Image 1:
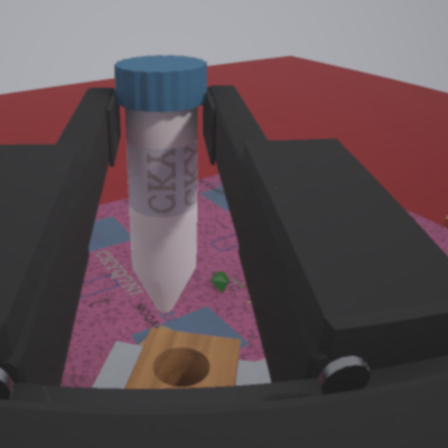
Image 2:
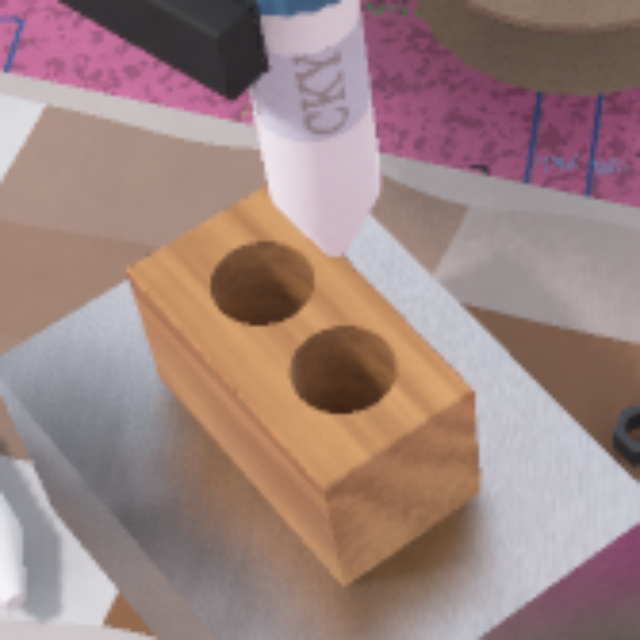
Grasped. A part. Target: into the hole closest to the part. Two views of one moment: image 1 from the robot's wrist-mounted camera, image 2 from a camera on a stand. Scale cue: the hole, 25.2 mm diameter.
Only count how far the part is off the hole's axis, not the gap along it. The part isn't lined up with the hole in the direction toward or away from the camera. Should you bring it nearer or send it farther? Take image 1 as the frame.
Farther
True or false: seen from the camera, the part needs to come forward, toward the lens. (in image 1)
False
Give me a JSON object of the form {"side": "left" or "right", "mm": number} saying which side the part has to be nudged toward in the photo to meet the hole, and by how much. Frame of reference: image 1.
{"side": "right", "mm": 6.8}
